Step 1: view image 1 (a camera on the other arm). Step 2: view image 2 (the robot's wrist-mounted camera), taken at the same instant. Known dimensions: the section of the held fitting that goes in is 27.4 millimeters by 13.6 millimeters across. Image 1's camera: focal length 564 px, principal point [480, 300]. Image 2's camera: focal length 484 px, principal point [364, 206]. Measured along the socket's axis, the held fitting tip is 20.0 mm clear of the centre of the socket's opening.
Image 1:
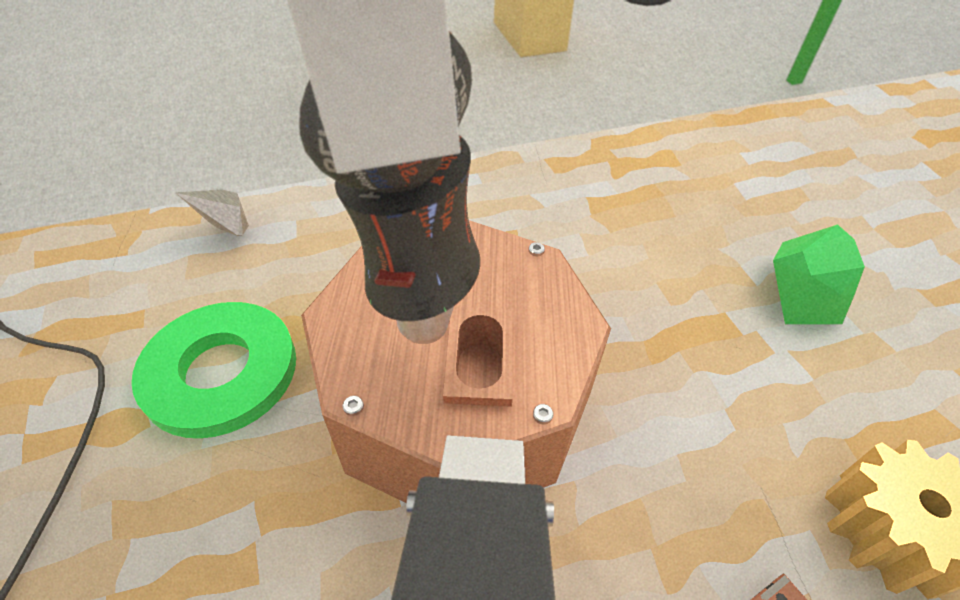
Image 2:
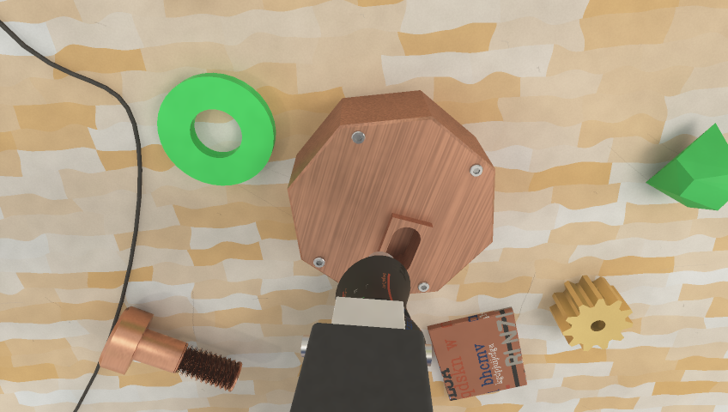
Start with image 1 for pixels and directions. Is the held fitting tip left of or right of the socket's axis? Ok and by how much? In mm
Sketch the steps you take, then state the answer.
Tip at [431, 312], socket at [480, 349]
Gap along the axis ≈ 20.0 mm
Pushed straight in, it lands at [434, 353]
Its miss has a component of 45.9 px left
Scale that way ≈ 3.25 px/mm
Offset = 45.9 / 3.25 = 14.1 mm
=> left, 14.1 mm
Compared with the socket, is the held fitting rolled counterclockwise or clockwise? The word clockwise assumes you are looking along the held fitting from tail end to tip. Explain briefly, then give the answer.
Across its tip, its midline runs from [411, 310] to [451, 314]
Matched to the socket, that would run from [410, 312] to [452, 312]
So it's rolled about 9° clockwise
=> clockwise
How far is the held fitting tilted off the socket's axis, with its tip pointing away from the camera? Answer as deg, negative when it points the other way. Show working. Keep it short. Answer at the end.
If it were straight, the held fitting would be seen about 40° from end-on
It's seen about 45° from end-on
Its tail end leans 45 - 40 = 5° away from the camera, so its tip points toward the camera
=> -5
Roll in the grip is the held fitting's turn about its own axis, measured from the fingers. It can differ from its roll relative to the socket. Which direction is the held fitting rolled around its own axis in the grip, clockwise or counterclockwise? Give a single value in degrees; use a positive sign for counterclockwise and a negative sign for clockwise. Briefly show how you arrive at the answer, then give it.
Across its tip, its midline runs from [411, 310] to [451, 314]
Square in the fingers, that would run from [410, 316] to [451, 308]
So it's rolled about 23° clockwise
=> -23
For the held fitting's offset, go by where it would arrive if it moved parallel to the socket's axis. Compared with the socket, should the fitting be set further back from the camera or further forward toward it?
Further back
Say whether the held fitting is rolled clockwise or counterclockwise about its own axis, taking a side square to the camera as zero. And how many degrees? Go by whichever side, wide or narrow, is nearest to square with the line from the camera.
clockwise, 23 degrees
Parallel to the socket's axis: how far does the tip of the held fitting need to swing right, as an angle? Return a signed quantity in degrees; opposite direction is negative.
-5
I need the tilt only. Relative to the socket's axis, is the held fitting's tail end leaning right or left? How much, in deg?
left, 5 degrees
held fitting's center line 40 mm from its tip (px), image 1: [408, 191]
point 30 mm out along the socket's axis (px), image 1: [482, 284]
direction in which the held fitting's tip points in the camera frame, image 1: [0.07, 0.71, 0.70]
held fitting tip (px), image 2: [373, 273]
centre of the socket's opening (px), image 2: [401, 251]
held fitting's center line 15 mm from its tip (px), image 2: [372, 291]
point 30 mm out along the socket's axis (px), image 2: [407, 290]
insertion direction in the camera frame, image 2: [-0.02, -0.48, 0.88]
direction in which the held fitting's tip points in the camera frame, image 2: [0.05, -0.39, 0.92]
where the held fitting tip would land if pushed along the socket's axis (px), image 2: [372, 248]
